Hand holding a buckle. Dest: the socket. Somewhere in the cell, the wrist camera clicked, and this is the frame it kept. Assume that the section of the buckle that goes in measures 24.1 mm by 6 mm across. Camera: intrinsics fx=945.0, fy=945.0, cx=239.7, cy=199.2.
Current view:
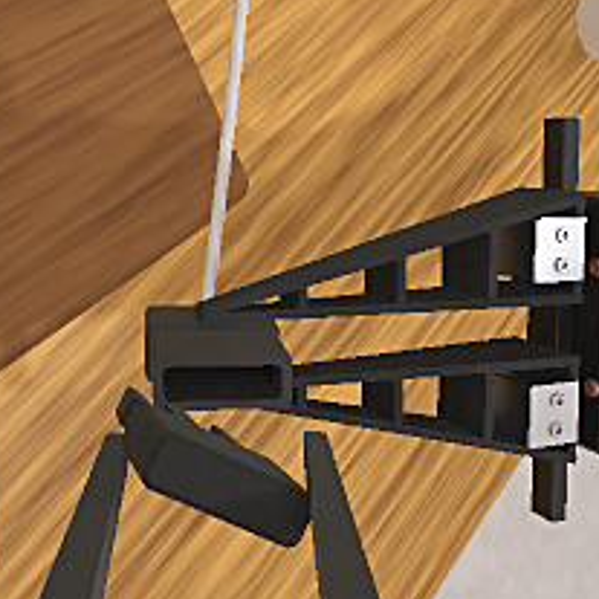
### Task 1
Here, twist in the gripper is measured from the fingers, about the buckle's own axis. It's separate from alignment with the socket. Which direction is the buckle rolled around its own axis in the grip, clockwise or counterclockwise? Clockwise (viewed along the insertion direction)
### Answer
clockwise

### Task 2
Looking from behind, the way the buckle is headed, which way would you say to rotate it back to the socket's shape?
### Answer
Counterclockwise.

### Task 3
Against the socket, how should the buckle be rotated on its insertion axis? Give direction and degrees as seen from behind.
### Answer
Anticlockwise 27°

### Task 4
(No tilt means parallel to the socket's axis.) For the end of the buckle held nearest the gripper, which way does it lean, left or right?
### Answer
right

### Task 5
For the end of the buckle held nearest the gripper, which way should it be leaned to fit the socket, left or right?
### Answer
left

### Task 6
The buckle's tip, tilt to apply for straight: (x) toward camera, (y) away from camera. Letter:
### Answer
x

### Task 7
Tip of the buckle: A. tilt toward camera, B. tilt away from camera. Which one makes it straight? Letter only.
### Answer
A

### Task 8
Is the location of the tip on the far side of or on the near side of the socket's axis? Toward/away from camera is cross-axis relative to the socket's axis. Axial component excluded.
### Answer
far side

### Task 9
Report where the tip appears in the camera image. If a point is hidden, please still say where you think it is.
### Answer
(169, 420)

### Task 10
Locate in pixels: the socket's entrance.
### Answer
(222, 383)

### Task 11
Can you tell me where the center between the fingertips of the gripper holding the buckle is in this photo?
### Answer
(216, 442)

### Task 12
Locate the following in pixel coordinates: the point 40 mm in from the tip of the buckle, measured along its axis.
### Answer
(218, 477)

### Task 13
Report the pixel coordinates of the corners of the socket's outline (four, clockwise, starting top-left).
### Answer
(162, 366), (282, 365), (282, 399), (162, 401)

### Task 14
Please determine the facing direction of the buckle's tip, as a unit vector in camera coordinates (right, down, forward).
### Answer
[-0.27, 0.00, 0.96]

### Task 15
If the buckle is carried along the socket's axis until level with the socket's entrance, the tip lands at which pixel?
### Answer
(167, 405)

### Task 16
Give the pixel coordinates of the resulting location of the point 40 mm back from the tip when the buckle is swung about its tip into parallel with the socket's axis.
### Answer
(176, 498)
